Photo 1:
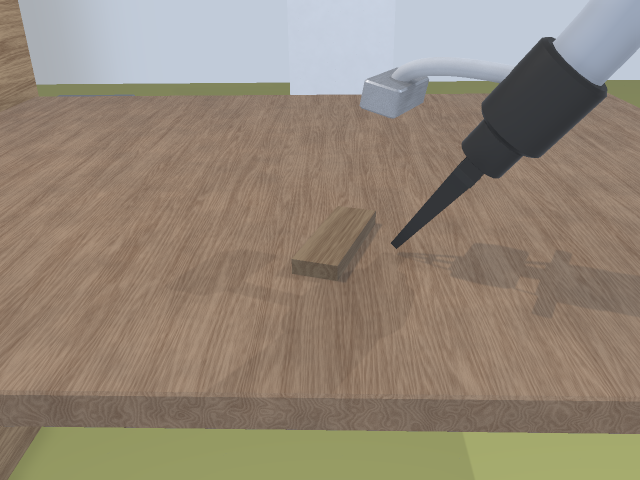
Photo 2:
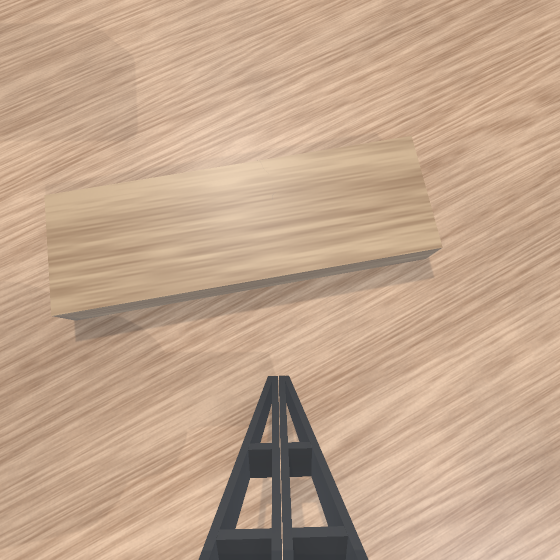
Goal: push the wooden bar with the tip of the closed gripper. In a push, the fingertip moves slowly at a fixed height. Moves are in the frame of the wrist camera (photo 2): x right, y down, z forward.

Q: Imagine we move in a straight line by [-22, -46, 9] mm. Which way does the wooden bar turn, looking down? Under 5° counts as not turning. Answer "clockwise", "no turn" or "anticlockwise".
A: clockwise

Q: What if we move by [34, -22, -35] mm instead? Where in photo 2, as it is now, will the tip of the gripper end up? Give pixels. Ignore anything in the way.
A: [428, 332]
